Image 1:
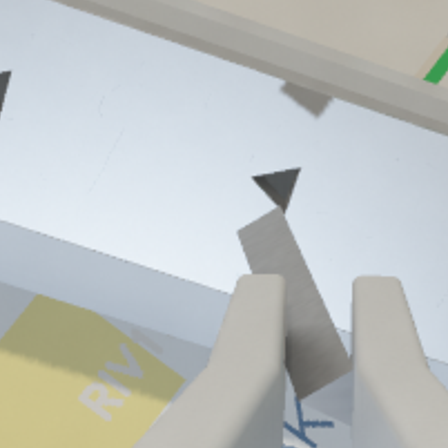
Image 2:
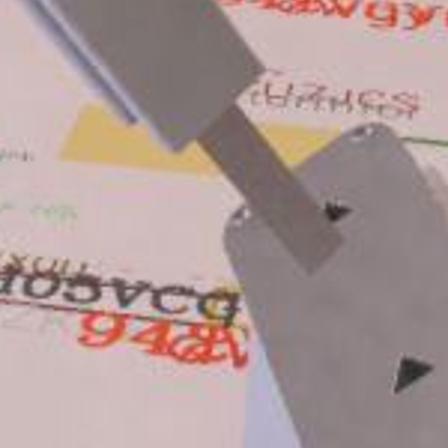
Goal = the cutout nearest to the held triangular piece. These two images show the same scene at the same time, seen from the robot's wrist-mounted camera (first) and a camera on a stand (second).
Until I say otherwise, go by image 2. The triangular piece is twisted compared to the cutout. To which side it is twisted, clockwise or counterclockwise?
Counterclockwise

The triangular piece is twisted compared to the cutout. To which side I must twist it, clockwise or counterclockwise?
Clockwise

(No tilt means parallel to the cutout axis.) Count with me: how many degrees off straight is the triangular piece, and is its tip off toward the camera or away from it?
10 degrees, away from the camera.

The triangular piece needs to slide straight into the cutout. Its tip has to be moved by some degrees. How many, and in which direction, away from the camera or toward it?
10 degrees, toward the camera.

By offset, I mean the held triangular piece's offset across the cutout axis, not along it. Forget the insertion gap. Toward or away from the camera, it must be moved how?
Toward the camera
